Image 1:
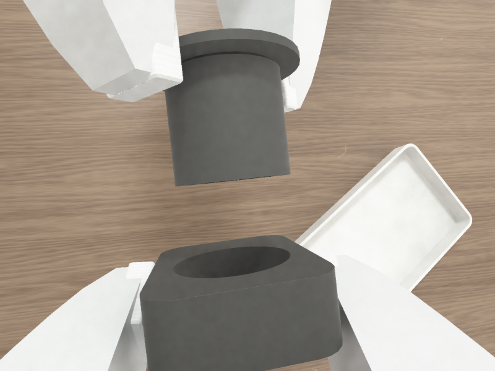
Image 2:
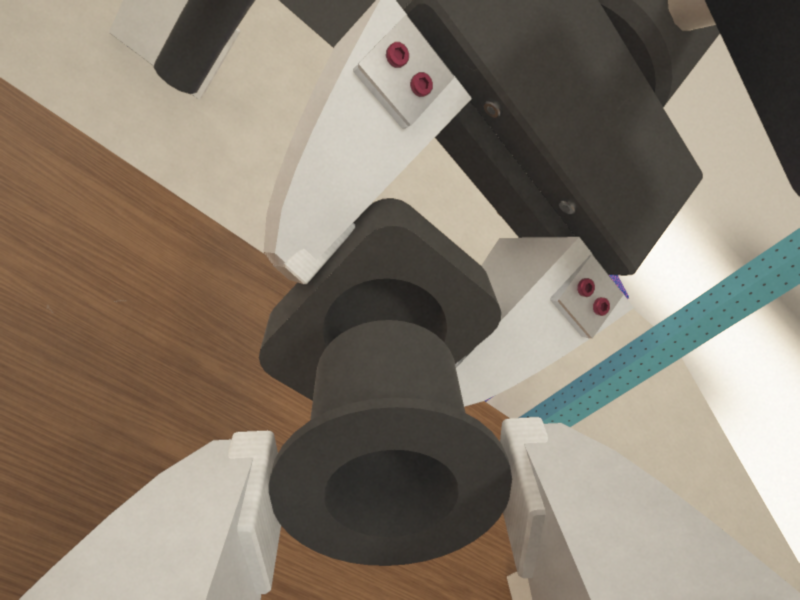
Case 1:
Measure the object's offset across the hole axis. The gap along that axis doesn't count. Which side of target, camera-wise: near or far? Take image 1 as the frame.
Near.

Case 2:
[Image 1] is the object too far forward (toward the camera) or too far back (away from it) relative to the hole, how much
too far forward, 1.9 mm

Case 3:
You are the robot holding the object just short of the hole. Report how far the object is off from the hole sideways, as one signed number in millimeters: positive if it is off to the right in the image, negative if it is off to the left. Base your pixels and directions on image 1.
+2.6 mm
